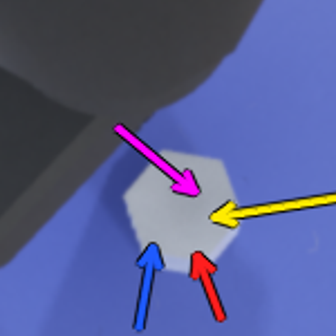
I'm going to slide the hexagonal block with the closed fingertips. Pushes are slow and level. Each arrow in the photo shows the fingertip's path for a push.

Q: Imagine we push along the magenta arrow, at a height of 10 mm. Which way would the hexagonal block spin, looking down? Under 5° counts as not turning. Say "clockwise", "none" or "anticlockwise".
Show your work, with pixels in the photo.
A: The push goes from (118, 128) to (194, 191).
In the photo, it goes mostly right.
The center of mass is at (183, 215).
The push's line passes above the center of mass.
Pushing right, above the center of mass, turns it clockwise.
Answer: clockwise
